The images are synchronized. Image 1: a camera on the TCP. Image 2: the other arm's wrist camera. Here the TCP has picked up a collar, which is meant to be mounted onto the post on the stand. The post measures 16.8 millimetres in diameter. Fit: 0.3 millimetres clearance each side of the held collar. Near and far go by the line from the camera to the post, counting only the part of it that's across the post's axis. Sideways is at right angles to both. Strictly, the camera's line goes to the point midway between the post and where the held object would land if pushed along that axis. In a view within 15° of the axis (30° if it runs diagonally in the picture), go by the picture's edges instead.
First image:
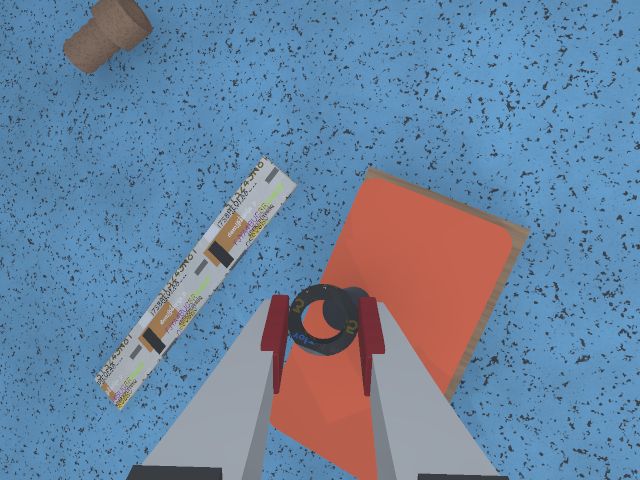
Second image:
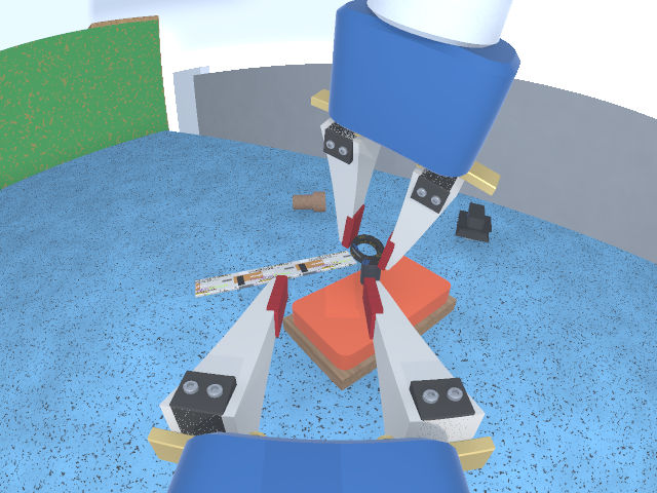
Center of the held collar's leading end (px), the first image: (323, 317)
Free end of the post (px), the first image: (340, 310)
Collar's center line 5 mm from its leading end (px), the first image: (323, 321)
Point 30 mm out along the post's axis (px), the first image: (316, 320)
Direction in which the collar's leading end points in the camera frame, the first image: [0.01, -0.15, 0.99]
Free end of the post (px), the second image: (371, 260)
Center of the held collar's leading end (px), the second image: (366, 251)
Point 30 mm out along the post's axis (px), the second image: (374, 228)
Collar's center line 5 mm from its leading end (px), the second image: (367, 247)
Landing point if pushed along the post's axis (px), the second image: (365, 260)
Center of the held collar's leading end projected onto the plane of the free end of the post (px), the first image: (329, 314)
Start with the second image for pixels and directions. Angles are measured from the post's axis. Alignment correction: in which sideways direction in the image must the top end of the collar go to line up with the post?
Left
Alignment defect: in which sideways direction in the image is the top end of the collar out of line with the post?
Right
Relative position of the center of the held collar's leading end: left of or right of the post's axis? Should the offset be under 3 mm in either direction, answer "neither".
Left
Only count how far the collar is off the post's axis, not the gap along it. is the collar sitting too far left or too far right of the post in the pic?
too far left
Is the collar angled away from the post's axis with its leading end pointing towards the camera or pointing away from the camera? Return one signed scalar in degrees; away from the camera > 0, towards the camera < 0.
16
